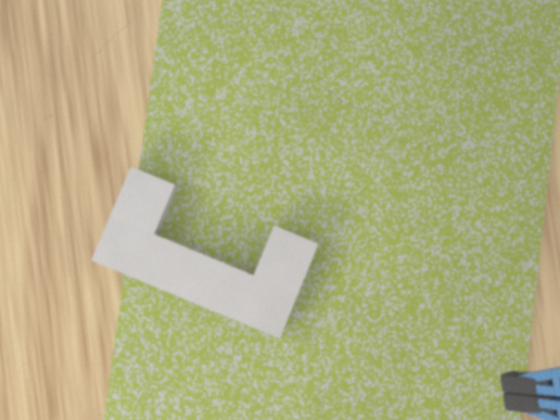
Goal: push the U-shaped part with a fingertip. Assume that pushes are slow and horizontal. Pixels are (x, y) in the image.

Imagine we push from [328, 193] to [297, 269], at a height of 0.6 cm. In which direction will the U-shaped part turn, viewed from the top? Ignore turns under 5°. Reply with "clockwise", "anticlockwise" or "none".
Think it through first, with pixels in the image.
In the image, it goes mostly down.
The center of mass is at [202, 260].
The push's line passes right of the center of mass.
Pushing down, right of the center of mass, turns it clockwise.
Answer: clockwise
